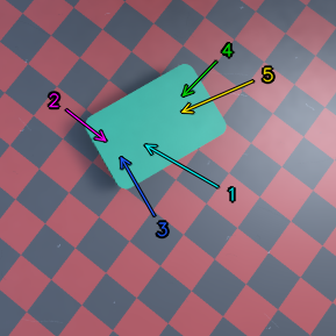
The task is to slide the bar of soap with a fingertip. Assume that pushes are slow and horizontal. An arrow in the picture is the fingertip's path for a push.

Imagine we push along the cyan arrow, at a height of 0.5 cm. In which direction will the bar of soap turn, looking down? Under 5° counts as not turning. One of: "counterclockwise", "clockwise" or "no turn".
clockwise
